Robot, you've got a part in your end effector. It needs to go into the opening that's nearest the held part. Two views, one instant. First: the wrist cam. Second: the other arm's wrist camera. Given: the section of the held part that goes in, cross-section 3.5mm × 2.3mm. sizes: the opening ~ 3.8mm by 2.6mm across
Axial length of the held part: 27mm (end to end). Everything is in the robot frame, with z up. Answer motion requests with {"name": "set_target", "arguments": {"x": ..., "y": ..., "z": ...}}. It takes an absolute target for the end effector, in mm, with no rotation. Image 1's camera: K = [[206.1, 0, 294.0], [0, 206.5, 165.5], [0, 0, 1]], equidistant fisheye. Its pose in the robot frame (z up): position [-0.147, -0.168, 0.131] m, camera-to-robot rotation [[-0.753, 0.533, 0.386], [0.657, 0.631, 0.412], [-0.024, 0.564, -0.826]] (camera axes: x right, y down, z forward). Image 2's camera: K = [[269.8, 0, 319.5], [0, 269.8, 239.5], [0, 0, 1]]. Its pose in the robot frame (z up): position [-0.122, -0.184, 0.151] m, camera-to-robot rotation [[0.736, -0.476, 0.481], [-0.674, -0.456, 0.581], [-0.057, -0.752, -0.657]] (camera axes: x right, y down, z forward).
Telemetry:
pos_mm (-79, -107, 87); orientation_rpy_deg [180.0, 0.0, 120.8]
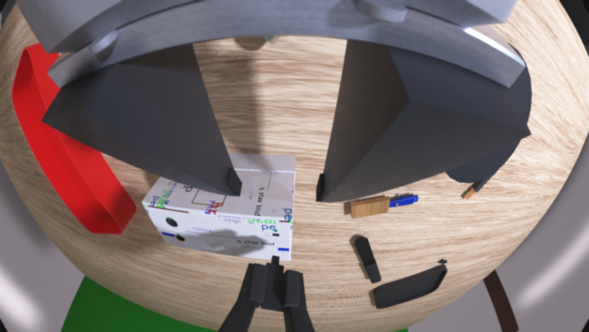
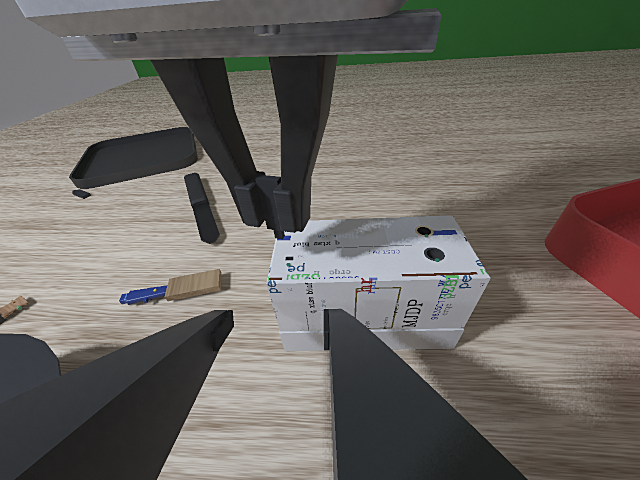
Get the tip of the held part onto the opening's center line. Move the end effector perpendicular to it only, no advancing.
{"name": "set_target", "arguments": {"x": -75, "y": -105, "z": 87}}
